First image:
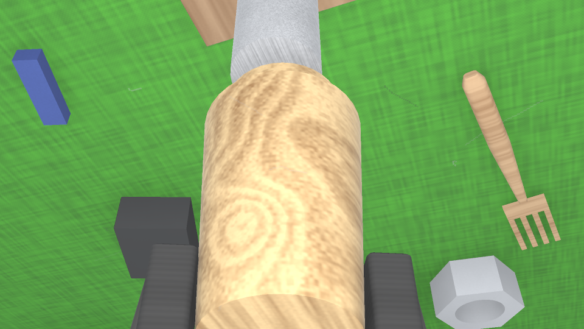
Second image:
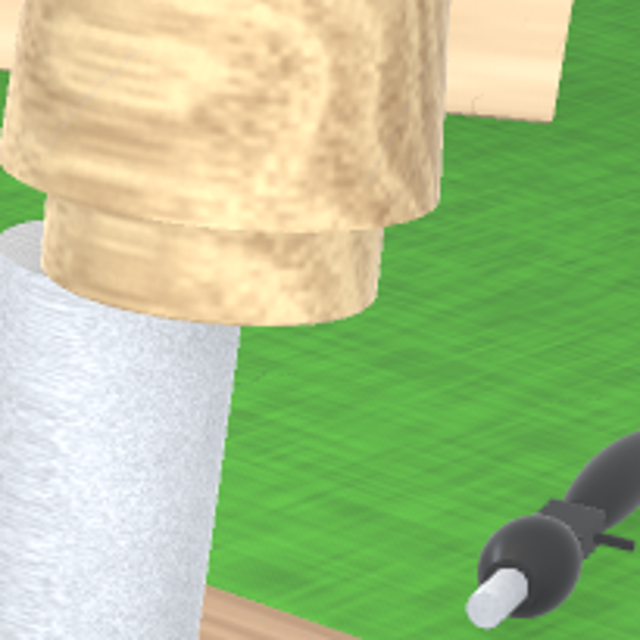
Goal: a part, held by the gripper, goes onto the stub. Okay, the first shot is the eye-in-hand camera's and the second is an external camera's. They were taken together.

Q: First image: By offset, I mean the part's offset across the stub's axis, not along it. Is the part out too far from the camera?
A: Yes
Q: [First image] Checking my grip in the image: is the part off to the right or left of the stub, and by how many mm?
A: Right, 2 mm
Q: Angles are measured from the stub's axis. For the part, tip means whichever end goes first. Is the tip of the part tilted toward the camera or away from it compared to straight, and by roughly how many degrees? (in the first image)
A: Away from the camera, 3°
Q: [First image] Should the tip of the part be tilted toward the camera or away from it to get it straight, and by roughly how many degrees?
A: Toward the camera, 3°
